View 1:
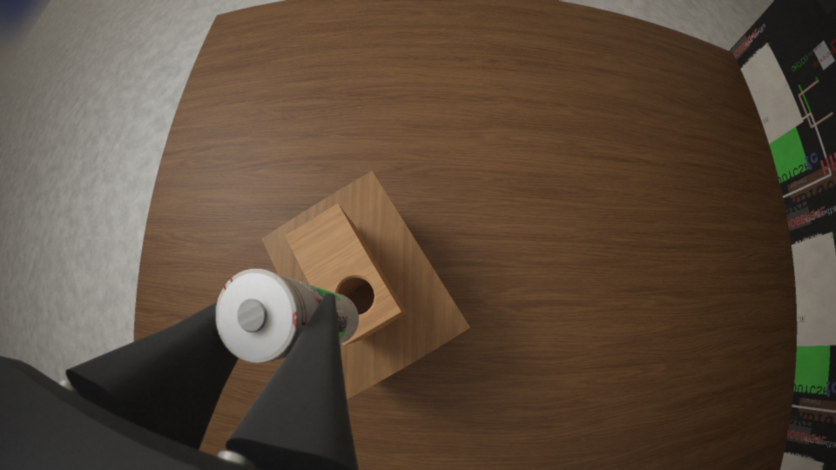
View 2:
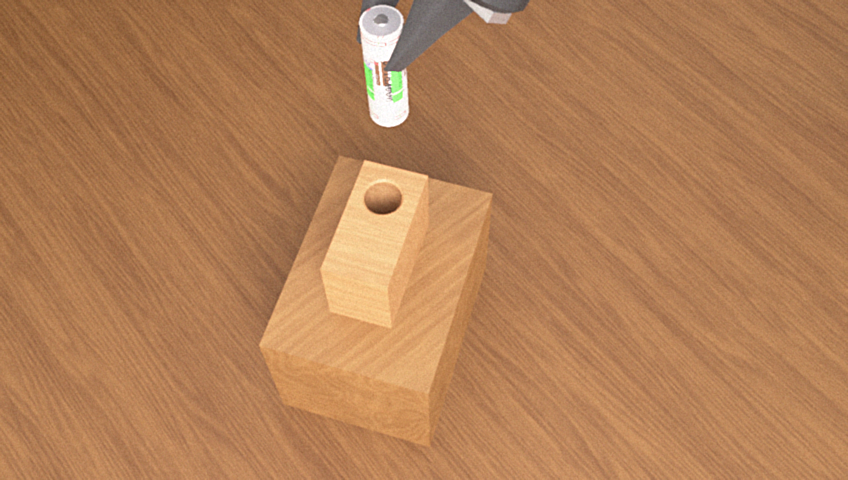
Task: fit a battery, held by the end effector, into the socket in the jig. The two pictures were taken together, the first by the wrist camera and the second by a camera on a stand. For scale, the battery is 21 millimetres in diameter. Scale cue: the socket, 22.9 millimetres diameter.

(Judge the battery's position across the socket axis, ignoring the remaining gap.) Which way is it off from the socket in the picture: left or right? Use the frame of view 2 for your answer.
Right

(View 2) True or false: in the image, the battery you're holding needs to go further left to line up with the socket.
True

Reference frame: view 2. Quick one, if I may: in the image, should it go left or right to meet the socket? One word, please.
left

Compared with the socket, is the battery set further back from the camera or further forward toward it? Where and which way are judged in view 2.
Further back

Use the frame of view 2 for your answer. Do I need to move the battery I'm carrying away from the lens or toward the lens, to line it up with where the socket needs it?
I need to move it toward the lens.

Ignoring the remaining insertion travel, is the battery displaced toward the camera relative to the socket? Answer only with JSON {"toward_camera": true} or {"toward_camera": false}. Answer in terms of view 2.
{"toward_camera": false}
